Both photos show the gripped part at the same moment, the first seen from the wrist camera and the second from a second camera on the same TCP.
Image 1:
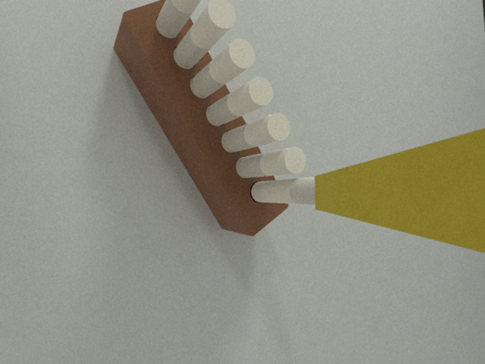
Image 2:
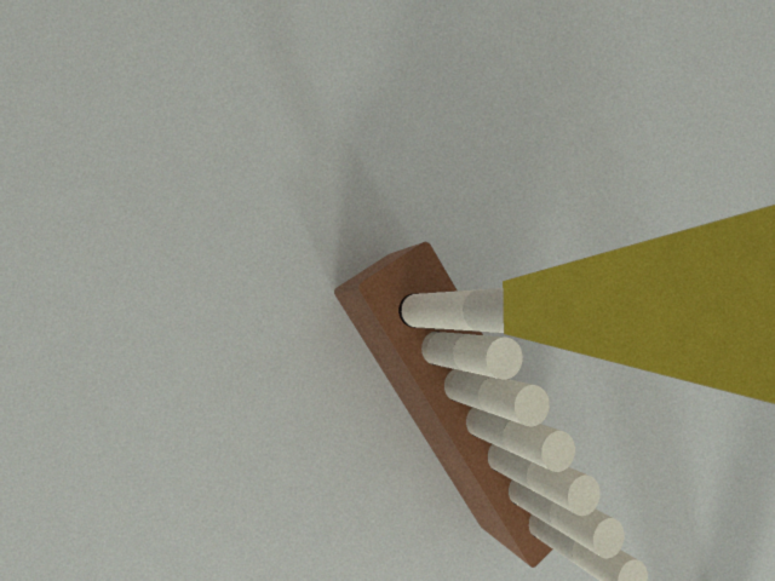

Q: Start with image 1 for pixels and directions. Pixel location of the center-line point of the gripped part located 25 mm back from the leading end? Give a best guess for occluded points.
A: (280, 191)
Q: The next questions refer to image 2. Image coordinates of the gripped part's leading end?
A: (415, 310)
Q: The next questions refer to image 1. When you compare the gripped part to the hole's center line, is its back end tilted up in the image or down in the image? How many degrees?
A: 0°
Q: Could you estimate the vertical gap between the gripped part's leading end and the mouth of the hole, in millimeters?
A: 0.9
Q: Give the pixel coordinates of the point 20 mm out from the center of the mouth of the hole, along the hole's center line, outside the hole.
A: (277, 191)
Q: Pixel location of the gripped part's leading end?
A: (259, 191)
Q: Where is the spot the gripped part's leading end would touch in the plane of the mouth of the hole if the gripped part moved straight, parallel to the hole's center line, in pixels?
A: (259, 191)
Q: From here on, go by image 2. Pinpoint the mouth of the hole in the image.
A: (414, 310)
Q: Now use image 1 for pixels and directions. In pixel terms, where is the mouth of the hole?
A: (259, 191)
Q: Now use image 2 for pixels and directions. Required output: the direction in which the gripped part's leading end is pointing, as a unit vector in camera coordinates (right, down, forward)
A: [-0.42, 0.03, 0.91]
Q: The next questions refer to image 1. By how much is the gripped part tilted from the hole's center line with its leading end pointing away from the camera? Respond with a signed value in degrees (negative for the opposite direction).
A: 5
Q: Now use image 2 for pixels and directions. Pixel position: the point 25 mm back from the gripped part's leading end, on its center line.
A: (448, 310)
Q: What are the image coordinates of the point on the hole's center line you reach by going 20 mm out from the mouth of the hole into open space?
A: (435, 310)
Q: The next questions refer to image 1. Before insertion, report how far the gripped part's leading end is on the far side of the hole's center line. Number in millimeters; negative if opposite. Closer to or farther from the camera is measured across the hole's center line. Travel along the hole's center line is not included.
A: 0.0
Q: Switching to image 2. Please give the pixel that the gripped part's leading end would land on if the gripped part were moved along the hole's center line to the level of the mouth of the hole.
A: (414, 310)
